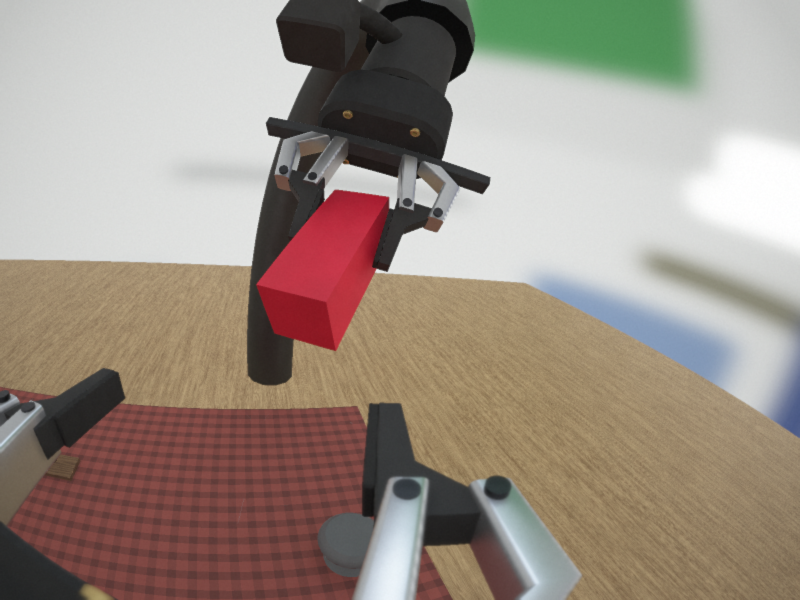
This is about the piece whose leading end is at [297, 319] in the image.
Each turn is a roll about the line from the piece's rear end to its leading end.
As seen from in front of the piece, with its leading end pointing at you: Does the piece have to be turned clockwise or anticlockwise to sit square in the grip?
Clockwise
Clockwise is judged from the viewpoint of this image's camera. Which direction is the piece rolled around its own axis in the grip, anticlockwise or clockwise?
Anticlockwise
